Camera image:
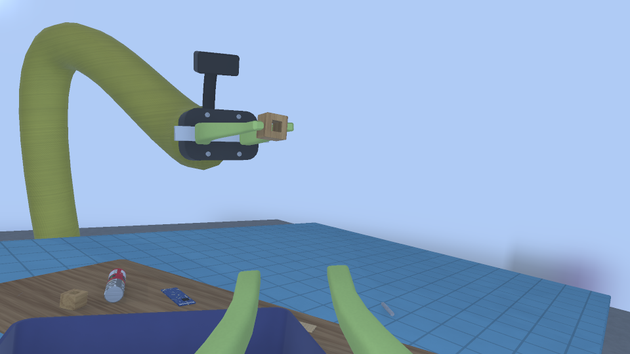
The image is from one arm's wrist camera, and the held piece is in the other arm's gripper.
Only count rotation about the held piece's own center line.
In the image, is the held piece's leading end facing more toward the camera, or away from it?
Toward
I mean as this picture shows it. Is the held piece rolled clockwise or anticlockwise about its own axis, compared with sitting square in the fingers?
Clockwise
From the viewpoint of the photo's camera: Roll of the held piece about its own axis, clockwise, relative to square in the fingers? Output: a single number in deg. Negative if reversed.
+7
